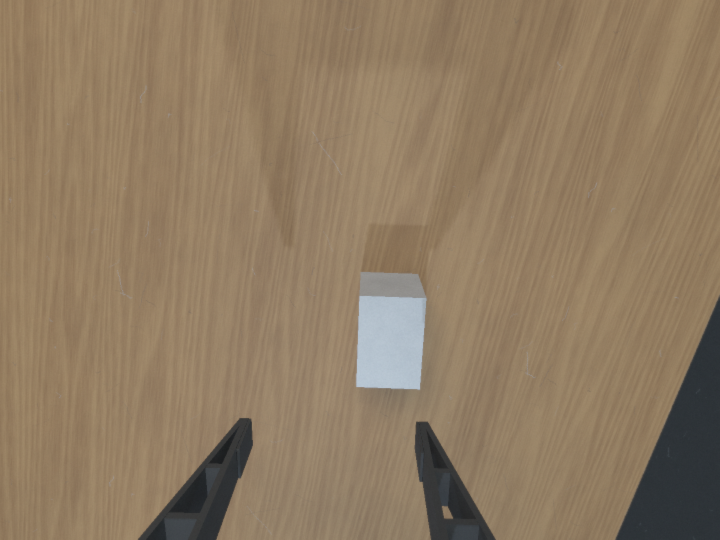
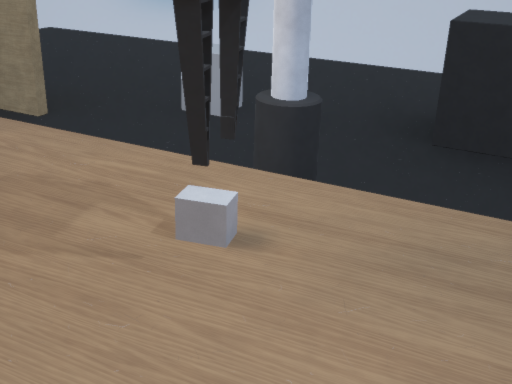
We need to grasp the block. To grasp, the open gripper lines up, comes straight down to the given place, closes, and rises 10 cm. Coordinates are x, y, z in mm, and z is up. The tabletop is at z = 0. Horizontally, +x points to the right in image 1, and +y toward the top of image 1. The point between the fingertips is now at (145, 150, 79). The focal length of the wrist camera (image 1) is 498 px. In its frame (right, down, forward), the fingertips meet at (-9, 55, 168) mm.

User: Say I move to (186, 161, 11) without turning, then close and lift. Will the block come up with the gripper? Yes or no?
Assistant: No

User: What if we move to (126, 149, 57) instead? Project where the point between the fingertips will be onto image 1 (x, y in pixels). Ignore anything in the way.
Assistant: (287, 400)

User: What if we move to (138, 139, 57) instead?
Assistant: (320, 424)
